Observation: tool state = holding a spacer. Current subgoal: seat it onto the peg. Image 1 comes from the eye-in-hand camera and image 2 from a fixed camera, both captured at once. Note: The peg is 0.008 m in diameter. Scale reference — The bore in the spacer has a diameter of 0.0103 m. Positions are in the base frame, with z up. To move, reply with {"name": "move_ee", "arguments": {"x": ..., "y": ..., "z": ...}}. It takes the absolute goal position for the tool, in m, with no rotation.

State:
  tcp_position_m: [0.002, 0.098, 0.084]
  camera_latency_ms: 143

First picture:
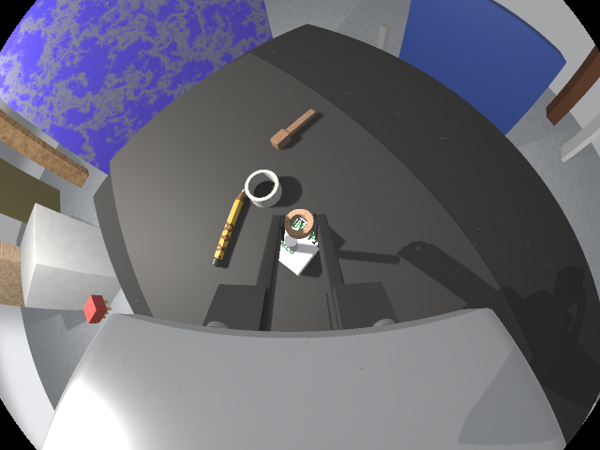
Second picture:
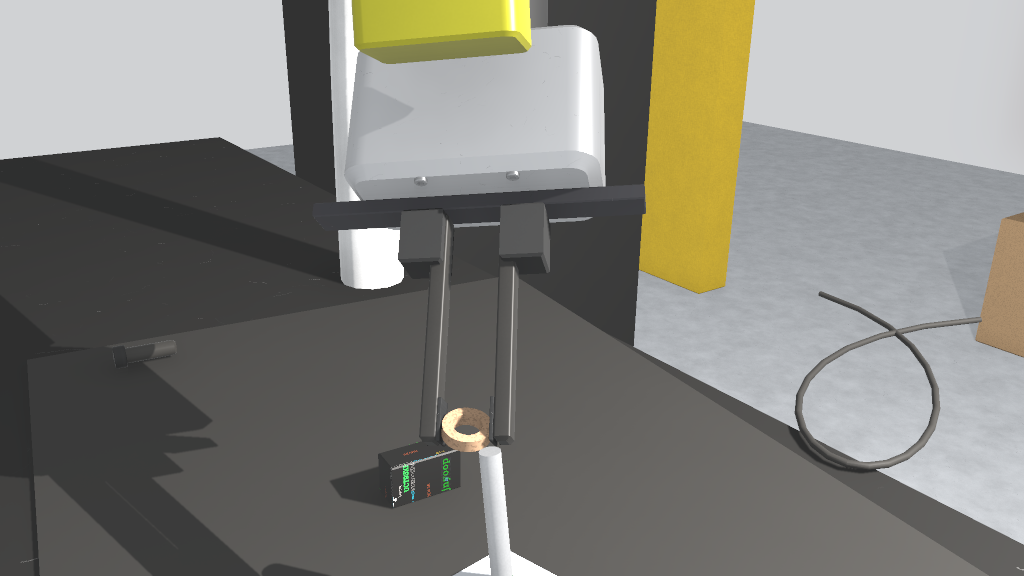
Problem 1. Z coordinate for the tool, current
0.084
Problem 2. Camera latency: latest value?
143 ms
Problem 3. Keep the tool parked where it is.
{"name": "move_ee", "arguments": {"x": 0.002, "y": 0.098, "z": 0.084}}
